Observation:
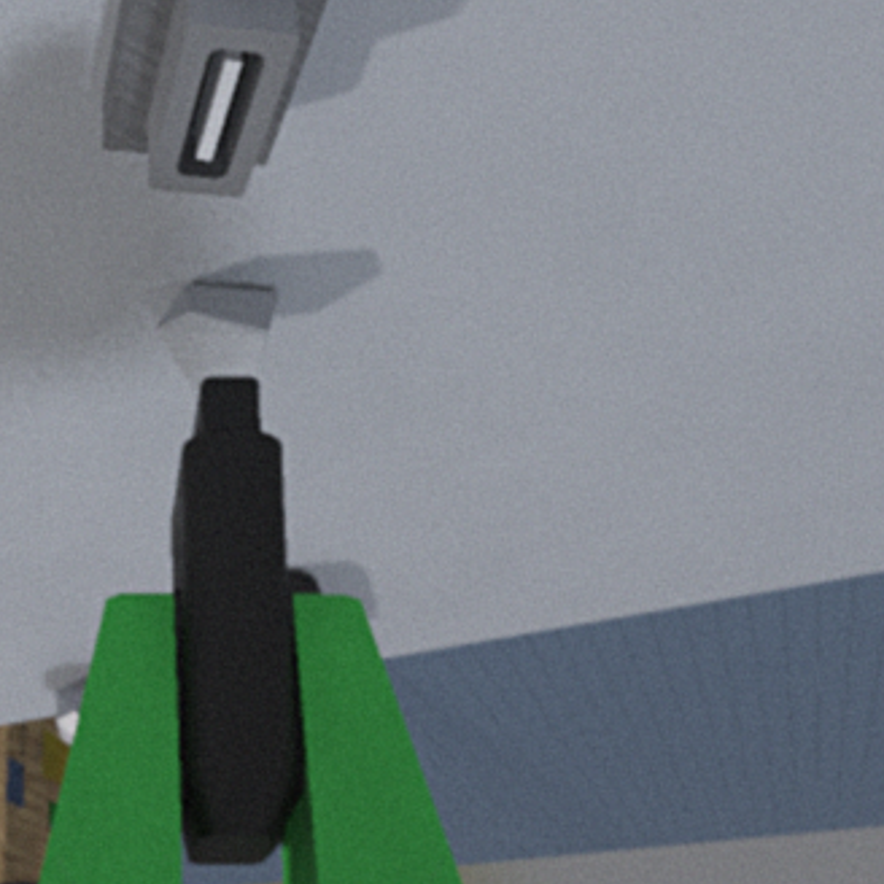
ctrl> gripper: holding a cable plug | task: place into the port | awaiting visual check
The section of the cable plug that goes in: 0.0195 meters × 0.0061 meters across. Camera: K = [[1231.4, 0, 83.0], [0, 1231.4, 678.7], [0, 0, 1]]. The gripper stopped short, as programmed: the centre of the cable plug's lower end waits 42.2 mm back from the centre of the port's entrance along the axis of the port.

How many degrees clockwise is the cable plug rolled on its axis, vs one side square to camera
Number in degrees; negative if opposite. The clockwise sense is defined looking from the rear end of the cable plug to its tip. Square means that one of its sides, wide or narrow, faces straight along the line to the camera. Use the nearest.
6
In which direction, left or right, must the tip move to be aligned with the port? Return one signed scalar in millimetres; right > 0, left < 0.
1.1
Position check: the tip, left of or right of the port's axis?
Left
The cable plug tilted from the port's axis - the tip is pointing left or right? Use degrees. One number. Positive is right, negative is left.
1
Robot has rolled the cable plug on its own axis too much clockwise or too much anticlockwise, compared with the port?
anticlockwise
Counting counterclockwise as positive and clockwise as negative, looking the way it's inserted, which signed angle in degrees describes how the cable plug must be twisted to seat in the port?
-8°
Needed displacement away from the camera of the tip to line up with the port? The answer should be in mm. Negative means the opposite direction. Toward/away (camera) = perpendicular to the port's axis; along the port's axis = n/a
-0.2
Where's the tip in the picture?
[221, 421]
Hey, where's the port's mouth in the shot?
[218, 118]
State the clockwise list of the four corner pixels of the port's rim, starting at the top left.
[210, 47], [268, 54], [225, 180], [174, 174]
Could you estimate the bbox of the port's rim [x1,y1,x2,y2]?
[174, 47, 268, 180]
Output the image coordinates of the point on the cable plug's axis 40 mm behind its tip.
[231, 776]
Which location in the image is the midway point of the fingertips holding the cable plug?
[226, 615]
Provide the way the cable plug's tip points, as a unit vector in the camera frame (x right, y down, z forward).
[0.01, -0.96, 0.29]
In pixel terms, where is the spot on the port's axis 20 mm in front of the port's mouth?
[224, 253]
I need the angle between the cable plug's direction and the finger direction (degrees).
5°
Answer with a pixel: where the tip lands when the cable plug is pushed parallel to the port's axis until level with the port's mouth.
[209, 120]
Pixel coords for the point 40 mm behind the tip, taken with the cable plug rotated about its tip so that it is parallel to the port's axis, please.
[236, 771]
